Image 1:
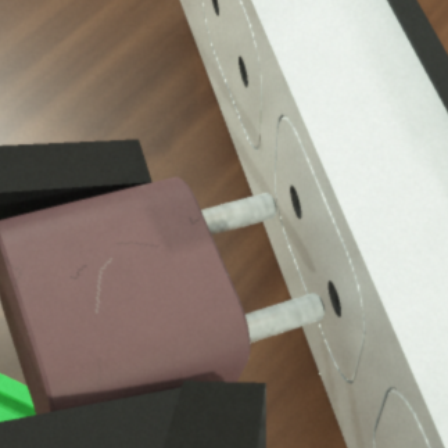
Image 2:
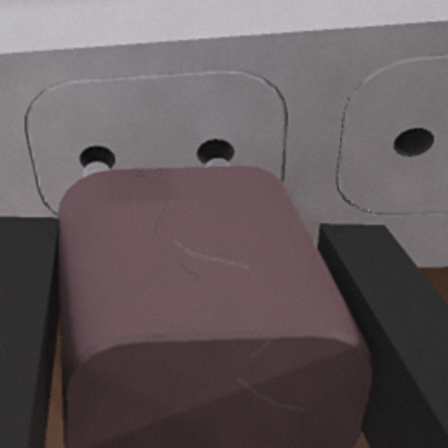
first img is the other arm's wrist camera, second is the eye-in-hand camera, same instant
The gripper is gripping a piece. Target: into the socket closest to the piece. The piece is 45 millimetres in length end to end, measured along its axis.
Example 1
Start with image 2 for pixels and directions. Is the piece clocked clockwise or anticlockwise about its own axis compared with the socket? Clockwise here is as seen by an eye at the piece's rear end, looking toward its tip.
Clockwise
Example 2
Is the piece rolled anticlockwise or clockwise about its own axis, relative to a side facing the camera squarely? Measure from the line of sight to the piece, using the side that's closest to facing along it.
Clockwise
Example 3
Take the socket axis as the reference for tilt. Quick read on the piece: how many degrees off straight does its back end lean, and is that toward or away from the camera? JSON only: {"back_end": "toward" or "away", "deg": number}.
{"back_end": "toward", "deg": 9}
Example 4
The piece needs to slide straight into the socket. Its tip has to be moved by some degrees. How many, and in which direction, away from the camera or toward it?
9 degrees, toward the camera.
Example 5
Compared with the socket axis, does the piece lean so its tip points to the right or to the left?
Left
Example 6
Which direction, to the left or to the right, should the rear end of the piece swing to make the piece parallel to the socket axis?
Left
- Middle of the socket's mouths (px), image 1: x=314, y=249
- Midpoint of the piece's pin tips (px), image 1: x=295, y=253
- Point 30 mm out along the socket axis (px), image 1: x=132, y=297
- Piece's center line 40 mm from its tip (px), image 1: x=51, y=326
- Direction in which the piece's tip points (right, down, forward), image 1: [0.90, -0.24, 0.37]
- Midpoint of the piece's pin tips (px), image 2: x=156, y=170
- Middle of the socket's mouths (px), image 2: x=155, y=156
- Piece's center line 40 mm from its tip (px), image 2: x=207, y=378
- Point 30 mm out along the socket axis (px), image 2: x=163, y=314
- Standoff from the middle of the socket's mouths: 3.3 mm
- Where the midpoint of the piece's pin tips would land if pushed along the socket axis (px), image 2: x=155, y=156
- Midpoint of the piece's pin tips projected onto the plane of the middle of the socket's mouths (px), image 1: x=314, y=248
